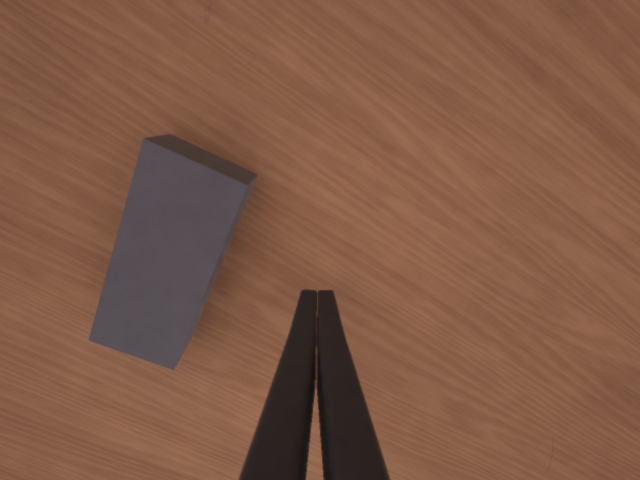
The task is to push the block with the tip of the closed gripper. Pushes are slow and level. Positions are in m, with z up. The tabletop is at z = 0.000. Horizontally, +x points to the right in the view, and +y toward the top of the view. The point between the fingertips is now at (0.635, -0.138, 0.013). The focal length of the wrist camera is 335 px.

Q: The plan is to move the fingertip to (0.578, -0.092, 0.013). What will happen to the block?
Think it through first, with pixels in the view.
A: The push goes from (316, 316) to (118, 183).
In the view, it goes mostly left.
The center of mass is at (172, 258). Projected to the push's height, it's at (166, 264).
The push's line passes above the center of mass.
Pushing left, above the center of mass, turns it counterclockwise.
Answer: It slides, and turns counterclockwise by about 50° (seen from above).

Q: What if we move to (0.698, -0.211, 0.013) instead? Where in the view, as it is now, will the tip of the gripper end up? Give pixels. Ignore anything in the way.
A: (465, 464)
